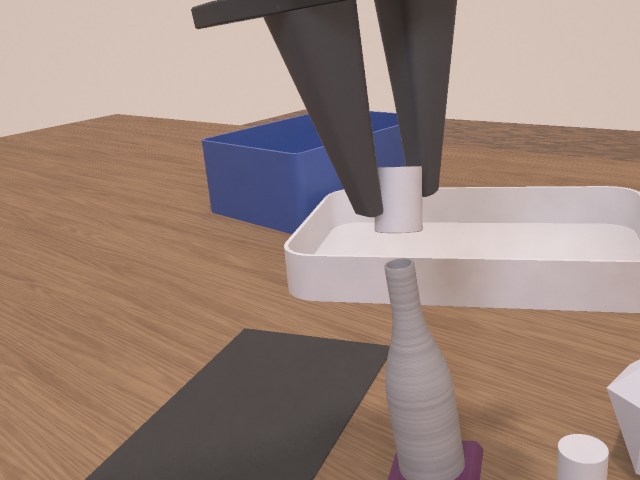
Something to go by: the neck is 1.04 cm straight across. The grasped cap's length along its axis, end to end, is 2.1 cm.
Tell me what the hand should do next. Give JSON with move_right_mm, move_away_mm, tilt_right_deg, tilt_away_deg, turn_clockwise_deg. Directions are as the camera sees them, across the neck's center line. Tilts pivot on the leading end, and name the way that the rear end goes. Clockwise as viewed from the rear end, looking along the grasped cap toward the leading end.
{"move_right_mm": -1.7, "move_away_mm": 2.3, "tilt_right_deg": -8, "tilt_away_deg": -12, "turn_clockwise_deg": 0}
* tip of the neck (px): (398, 263)
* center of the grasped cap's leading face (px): (398, 230)
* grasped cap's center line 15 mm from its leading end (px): (397, 186)
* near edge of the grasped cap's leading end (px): (399, 233)
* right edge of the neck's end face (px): (413, 261)
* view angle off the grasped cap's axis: 84°
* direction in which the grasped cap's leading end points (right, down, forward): [0.03, 0.99, 0.10]
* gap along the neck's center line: 13 mm
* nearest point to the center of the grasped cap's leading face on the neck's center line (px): (393, 229)
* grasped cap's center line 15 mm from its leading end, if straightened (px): (391, 188)
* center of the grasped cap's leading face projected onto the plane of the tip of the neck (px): (404, 265)
